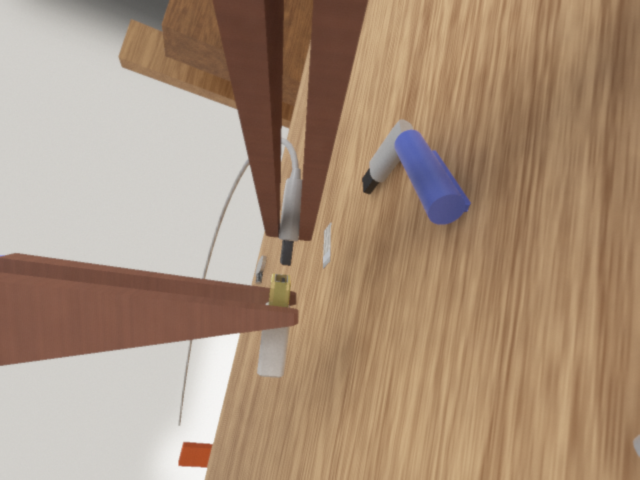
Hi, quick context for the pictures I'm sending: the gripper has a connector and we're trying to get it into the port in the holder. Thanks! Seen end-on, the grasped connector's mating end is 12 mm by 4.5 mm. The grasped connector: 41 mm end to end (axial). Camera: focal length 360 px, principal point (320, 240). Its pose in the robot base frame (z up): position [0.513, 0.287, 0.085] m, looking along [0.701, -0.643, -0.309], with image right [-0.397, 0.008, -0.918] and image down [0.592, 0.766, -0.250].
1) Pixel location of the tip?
(285, 264)
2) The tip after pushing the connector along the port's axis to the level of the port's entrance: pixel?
(284, 265)
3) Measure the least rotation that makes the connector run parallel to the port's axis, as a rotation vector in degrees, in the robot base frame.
[-2, 0, -6]
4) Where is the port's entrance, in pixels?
(281, 278)
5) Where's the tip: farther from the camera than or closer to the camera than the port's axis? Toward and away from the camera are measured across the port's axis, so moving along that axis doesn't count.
farther
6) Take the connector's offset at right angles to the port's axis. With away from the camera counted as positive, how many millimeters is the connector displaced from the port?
26.2 mm
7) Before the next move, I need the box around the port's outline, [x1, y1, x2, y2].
[275, 274, 287, 282]
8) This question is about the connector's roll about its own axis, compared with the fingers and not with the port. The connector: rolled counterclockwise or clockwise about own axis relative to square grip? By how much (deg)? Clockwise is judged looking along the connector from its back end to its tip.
counterclockwise, 9°
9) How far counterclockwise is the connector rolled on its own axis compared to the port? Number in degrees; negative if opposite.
5
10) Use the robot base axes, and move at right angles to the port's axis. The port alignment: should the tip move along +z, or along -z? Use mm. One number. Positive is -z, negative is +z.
-6.3
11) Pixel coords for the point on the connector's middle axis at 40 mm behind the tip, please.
(294, 183)
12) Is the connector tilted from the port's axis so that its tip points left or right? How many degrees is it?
0°
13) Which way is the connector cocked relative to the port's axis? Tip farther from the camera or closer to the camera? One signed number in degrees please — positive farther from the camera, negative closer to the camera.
-6
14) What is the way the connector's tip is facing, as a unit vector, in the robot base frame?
[0.65, 0.75, -0.14]
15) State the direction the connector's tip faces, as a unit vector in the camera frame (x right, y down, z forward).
[-0.12, 0.99, 0.02]
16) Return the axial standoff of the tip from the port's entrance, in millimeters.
0.8 mm
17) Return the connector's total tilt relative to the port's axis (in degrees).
6°
